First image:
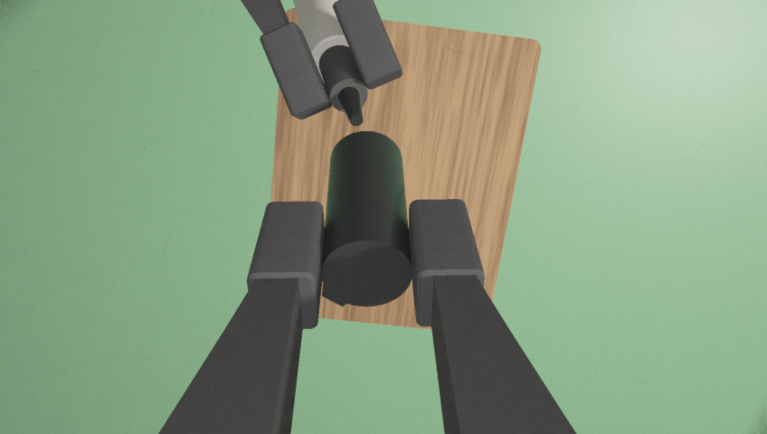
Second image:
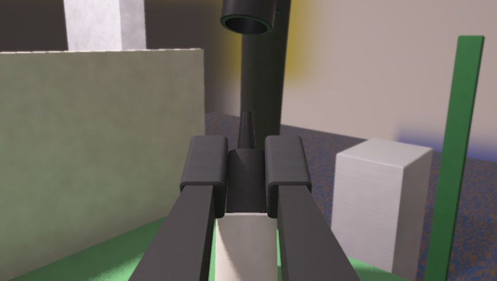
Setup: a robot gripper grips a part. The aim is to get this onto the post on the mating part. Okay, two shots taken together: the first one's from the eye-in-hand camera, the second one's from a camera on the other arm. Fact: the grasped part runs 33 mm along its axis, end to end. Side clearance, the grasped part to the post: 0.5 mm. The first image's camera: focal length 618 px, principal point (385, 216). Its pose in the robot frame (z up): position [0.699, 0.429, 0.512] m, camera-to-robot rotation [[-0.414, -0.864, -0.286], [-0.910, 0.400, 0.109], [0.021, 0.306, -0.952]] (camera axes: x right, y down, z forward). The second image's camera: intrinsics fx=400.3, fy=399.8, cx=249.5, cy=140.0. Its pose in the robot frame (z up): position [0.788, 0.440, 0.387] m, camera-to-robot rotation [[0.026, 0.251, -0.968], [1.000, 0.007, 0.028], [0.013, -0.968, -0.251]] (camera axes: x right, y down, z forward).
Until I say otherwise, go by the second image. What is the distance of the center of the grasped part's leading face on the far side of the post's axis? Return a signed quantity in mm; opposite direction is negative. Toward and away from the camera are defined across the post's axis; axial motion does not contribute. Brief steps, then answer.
The second image: leading end at (246, 26), post at (246, 112)
The first image: leading end at (366, 161), post at (356, 120)
Let g be the gap along the axis, d the offset away from the second image's camera, and s the offset to the right in the second image
s ≈ -0.2 mm
In the second image it looks 23.5 mm out along the axis: 0.96 g - 0.29 d = 23.5
In the first image it looks 8.3 mm out along the axis: 0.58 g + 0.81 d + 0.11 s = 8.3
Solving: g = 22.7 mm, d = -6.0 mm
Answer: -6.0
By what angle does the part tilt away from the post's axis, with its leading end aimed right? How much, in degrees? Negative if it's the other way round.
-8
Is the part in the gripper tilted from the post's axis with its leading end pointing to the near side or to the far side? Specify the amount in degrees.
8 degrees to the far side
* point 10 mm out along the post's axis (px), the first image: (364, 145)
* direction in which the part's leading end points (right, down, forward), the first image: [-0.03, -0.62, 0.79]
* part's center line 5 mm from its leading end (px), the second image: (248, 8)
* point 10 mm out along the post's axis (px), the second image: (246, 78)
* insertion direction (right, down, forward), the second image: [0.00, 0.97, -0.22]
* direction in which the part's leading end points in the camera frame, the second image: [-0.14, 0.99, -0.08]
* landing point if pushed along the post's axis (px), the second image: (245, 106)
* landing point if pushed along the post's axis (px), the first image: (347, 101)
